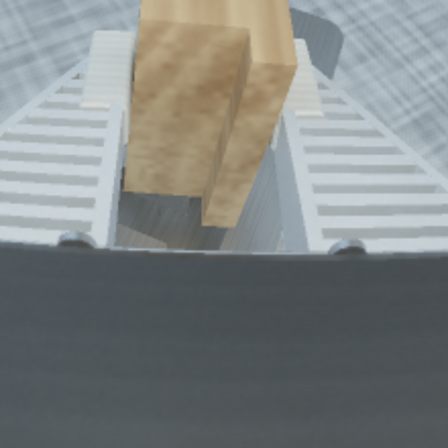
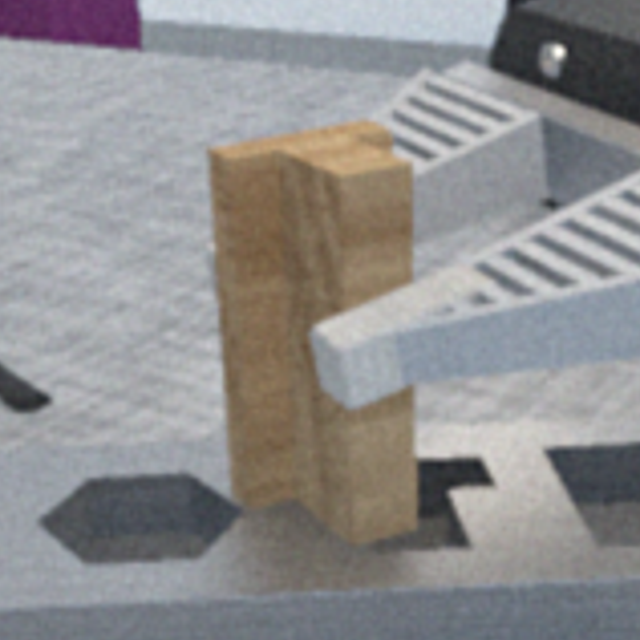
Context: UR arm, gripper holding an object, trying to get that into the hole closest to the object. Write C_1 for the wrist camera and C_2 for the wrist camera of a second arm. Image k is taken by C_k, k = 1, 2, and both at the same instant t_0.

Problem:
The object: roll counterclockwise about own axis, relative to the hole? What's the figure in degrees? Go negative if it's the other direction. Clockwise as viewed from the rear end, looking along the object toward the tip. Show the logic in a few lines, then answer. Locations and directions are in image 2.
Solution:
Across its tip, its midline runs from [266, 523] to [415, 483]
Matched to the hole, that would run from [258, 509] to [426, 496]
So it's rolled about 21° counterclockwise
Answer: +21

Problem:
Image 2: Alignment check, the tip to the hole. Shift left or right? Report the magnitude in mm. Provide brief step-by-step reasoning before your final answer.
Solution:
Tip at [342, 502], hole at [406, 502]
Gap along the axis ≈ 0.9 mm
Pushed straight in, it lands at [342, 507]
Its miss has a component of 64.1 px left
Scale that way ≈ 6.59 px/mm
Offset = 64.1 / 6.59 = 9.7 mm
Answer: right, 9.7 mm

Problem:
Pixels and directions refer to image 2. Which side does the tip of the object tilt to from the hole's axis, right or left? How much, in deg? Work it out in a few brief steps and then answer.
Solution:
Tip at [342, 502]
50 mm back along its center line: [331, 186]
If it were straight, that would be at [343, 187]
The difference has a component of 12.8 px left
At about 7.22 px/mm, that's 12.8 / 7.22 = 1.8 mm
Its rear end leans asin(1.8 / 50) = 2° that way, so its tip points right
Answer: right, 2°

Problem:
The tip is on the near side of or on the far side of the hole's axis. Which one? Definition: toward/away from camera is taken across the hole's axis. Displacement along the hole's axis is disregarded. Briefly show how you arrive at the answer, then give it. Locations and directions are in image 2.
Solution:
Image 2: tip at [342, 502], hole at [406, 502]
Image 1: tip at [179, 176], hole at [165, 212]
Let g be the gap along the axis, d the offset away from image 2's camera, and s the offset to the right in image 2
s ≈ -9.7 mm
In image 2 it looks -0.4 mm out along the axis: 0.88 g + 0.47 d + 0.01 s = -0.4
In image 1 it looks 2.2 mm across the axis (right is positive): 0.91 d - 0.42 s = 2.2
Solving: g = 0.8 mm, d = -2.1 mm
Answer: near side

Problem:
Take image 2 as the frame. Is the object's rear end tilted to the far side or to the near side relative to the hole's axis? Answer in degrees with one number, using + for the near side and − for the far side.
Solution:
-1

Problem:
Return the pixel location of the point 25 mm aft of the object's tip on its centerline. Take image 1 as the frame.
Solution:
[193, 111]

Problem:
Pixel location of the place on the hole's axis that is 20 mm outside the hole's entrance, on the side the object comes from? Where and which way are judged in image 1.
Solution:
[171, 166]

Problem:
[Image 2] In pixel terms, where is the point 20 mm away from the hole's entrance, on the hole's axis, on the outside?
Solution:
[409, 384]

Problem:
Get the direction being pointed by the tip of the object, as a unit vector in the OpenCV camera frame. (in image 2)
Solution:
[0.10, 0.91, 0.41]

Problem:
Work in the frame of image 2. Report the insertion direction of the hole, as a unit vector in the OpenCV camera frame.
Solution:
[0.06, 0.90, 0.43]

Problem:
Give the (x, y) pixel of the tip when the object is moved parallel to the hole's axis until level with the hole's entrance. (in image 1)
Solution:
[179, 177]
